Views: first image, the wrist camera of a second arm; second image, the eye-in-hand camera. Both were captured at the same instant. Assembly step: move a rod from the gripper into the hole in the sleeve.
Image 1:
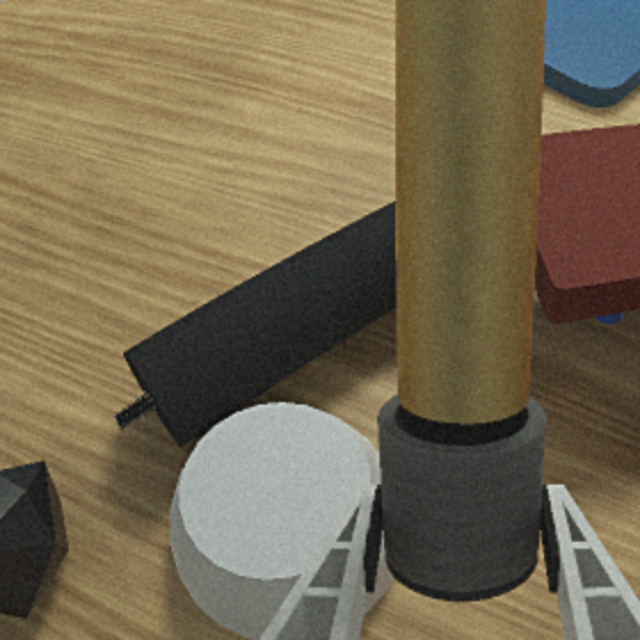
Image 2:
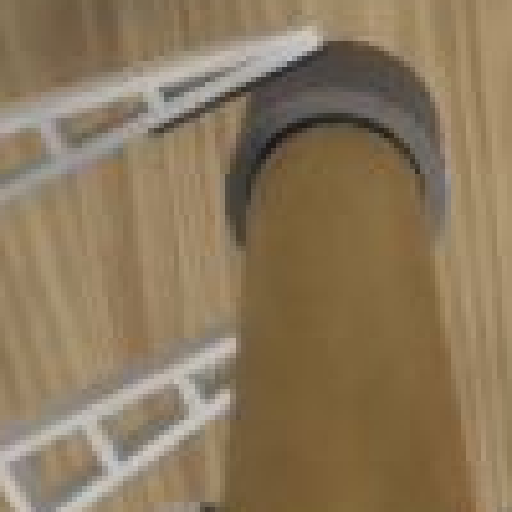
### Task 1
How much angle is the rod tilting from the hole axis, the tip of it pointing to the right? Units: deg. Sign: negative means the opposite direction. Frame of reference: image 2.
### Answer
-2
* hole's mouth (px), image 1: (461, 413)
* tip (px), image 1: (463, 395)
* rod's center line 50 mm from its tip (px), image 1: (469, 62)
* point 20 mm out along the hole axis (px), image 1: (461, 290)
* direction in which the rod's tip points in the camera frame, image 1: [-0.02, 0.86, 0.50]
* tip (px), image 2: (336, 208)
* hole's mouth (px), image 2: (335, 198)
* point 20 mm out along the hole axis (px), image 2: (330, 253)
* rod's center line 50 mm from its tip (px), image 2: (342, 369)
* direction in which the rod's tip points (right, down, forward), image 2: [-0.03, -0.43, 0.90]
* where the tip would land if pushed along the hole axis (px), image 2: (336, 200)
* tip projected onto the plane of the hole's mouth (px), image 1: (463, 413)
